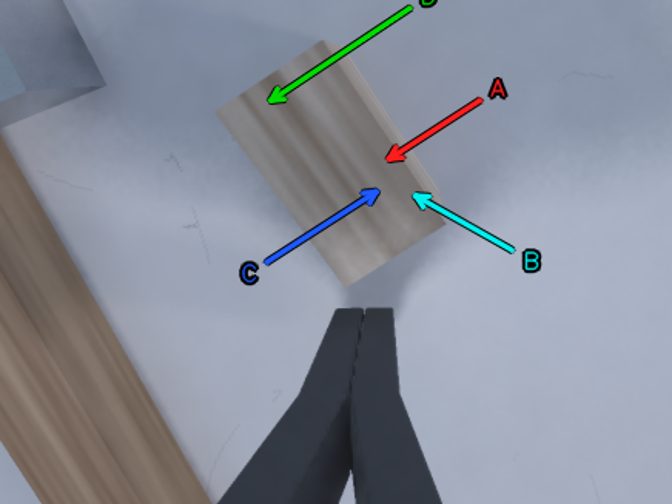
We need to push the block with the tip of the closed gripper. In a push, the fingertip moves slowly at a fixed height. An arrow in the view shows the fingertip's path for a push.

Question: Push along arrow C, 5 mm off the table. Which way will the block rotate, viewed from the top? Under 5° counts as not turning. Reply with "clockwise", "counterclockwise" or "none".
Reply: counterclockwise
